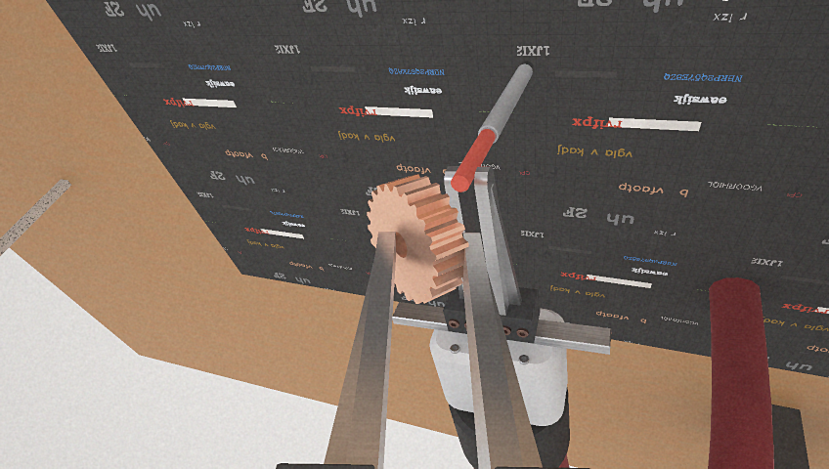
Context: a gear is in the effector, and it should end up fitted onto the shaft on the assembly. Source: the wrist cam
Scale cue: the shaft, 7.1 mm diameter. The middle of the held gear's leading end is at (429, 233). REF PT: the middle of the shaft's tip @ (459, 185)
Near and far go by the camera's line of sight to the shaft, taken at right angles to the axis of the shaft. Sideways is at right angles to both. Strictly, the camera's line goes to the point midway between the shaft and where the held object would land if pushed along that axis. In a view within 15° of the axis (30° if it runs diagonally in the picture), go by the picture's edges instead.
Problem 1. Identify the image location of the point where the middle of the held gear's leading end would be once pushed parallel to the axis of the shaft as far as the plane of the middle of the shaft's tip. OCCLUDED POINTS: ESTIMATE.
(461, 178)

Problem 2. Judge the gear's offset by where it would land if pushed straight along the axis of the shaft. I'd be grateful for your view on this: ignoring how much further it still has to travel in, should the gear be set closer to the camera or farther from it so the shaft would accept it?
farther

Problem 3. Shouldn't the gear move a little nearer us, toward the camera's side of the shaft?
No

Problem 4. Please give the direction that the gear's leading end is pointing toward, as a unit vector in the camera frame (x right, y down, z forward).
[0.82, -0.30, 0.49]

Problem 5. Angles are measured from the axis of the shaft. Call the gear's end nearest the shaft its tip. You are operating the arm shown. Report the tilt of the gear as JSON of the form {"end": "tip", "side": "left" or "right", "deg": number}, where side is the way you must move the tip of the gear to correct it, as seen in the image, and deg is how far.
{"end": "tip", "side": "left", "deg": 33}

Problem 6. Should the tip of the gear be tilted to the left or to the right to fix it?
The tip should be tilted to the left.

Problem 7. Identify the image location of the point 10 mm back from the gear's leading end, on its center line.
(403, 243)
